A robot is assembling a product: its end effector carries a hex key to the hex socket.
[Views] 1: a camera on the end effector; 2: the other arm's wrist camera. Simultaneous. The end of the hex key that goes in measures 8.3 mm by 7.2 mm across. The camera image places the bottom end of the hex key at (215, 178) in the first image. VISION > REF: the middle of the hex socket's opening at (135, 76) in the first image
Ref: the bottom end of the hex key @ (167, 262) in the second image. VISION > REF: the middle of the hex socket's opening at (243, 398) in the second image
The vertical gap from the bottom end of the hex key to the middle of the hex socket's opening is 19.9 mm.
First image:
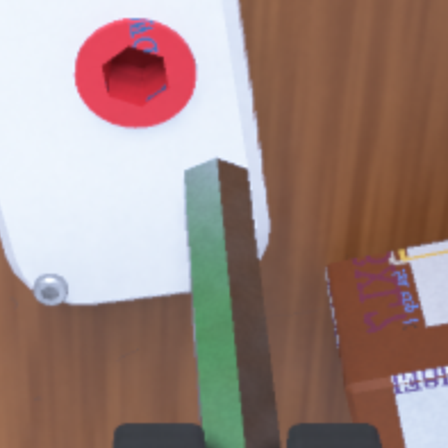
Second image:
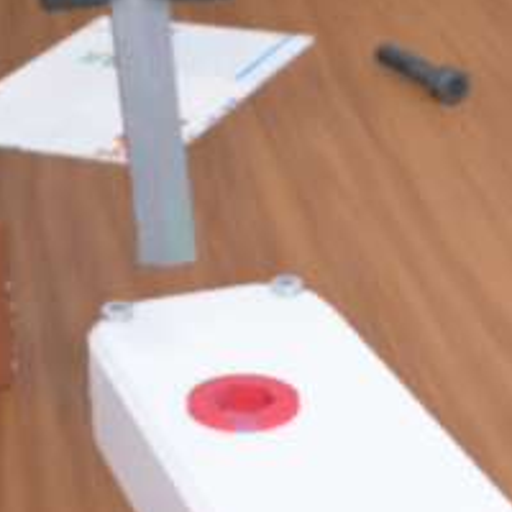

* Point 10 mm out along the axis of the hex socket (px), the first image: (133, 118)
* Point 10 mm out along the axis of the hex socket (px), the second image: (242, 330)
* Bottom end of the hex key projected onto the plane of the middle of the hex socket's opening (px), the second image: (170, 397)
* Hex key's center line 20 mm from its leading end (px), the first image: (229, 327)
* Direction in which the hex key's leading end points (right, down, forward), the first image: [-0.05, -0.74, 0.67]
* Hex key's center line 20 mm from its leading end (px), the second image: (149, 107)
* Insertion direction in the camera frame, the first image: [0.00, -0.53, 0.85]
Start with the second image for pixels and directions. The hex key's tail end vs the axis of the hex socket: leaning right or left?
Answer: Left
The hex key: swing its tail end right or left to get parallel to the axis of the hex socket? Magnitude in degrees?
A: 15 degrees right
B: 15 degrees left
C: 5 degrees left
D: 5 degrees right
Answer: D
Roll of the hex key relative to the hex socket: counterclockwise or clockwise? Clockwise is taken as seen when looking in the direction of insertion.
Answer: Clockwise
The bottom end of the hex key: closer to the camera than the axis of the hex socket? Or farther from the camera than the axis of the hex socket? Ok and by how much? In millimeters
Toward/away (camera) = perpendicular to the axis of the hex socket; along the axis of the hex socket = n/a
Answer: 0.5 mm farther
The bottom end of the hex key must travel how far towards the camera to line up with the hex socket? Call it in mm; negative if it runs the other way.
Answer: 0.5
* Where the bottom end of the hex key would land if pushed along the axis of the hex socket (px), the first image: (210, 89)
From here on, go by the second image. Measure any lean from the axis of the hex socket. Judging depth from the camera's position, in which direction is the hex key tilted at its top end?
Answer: Away from the camera's position
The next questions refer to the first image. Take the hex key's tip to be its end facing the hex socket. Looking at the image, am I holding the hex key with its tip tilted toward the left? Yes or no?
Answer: Yes
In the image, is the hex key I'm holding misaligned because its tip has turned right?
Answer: No
